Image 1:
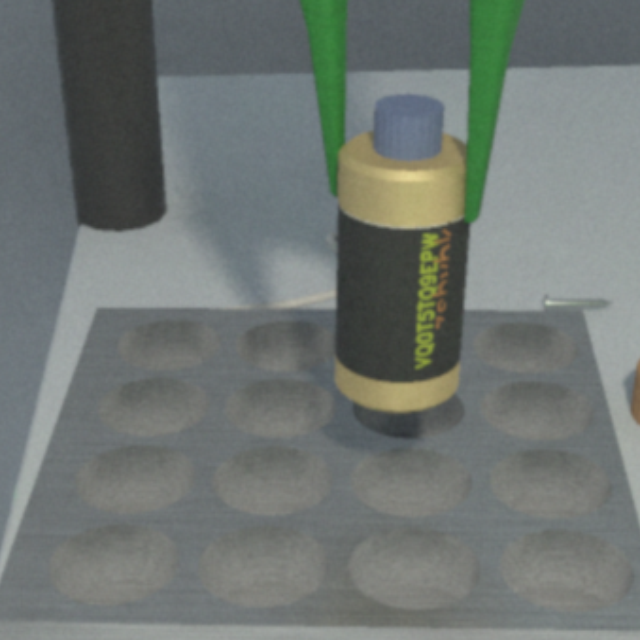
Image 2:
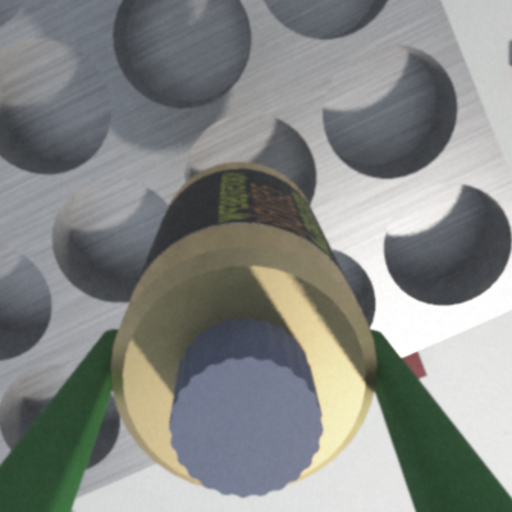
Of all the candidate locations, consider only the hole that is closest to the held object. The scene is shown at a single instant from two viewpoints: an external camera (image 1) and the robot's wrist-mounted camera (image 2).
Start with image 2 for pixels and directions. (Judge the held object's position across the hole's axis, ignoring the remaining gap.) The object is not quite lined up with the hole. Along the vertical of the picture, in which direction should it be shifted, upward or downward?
Upward
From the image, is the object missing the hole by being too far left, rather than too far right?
Yes
